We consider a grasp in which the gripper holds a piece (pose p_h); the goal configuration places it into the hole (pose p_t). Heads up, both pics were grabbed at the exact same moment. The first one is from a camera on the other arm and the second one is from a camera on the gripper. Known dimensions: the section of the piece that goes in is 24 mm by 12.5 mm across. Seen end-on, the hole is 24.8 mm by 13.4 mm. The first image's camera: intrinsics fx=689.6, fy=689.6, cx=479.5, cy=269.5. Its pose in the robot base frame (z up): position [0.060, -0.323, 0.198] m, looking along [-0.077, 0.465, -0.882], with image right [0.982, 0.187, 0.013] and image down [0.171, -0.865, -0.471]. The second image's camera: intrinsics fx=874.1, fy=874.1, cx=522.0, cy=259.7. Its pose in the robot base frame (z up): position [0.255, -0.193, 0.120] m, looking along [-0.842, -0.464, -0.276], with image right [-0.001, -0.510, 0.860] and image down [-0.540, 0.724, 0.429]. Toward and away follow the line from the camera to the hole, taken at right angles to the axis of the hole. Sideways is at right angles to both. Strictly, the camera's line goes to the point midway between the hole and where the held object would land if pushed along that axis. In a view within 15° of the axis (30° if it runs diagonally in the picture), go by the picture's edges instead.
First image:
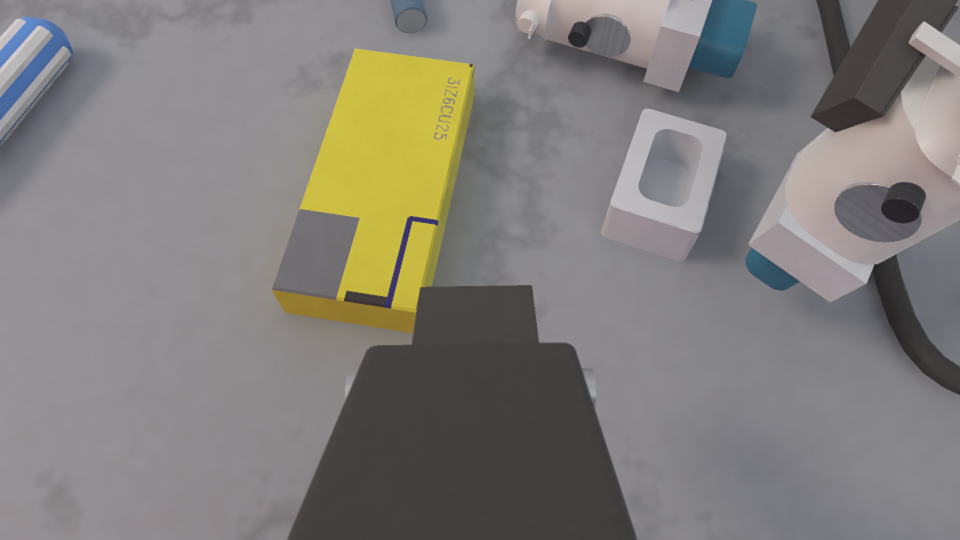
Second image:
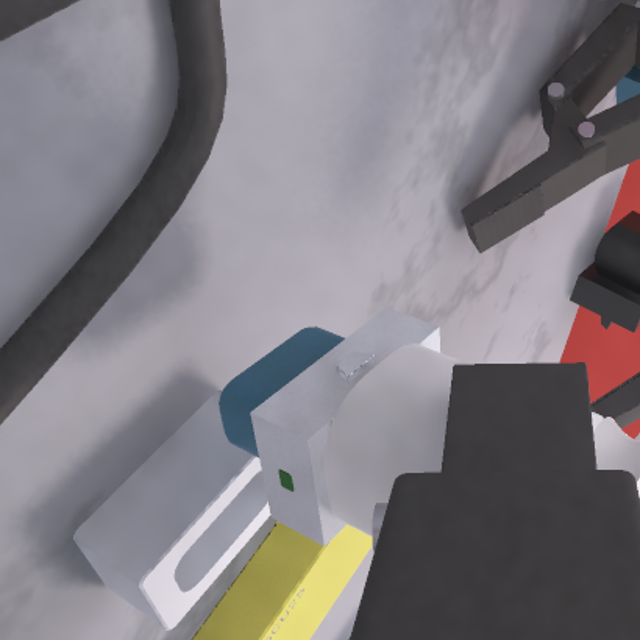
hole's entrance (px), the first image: x=671, y=166
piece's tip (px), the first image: x=778, y=248
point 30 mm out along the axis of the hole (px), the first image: x=705, y=87
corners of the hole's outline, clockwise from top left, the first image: x=657, y=125, x=705, y=139, x=685, y=211, x=634, y=195
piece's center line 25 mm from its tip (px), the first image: x=849, y=199
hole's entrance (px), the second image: x=227, y=528
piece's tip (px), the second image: x=272, y=381
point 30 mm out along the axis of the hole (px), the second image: x=357, y=616
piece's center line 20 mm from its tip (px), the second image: x=364, y=423
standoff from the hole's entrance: 0.2 cm
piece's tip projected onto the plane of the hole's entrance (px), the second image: x=264, y=376
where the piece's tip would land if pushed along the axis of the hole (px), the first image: x=775, y=251

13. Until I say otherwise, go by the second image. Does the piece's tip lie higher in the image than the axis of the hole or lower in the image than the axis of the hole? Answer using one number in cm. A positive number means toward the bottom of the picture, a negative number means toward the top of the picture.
-2.5

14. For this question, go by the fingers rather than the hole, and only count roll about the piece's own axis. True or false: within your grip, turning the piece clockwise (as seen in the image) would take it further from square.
True

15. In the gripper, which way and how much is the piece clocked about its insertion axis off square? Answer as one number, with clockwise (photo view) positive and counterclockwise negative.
3.2°

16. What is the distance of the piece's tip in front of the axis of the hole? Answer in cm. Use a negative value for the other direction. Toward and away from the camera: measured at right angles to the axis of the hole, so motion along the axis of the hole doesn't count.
+2.4

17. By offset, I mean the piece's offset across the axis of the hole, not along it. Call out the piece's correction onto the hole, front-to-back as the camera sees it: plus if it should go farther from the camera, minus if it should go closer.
+24 mm

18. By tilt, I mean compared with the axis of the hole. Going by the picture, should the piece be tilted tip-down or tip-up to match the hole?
tip-up

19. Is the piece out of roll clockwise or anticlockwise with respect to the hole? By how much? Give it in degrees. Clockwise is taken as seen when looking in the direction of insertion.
12.5 degrees clockwise

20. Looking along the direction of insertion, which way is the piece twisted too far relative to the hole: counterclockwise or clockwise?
clockwise

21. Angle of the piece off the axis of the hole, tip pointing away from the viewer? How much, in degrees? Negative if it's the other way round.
+12.0

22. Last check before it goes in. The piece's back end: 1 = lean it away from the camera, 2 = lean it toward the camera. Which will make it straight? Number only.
1
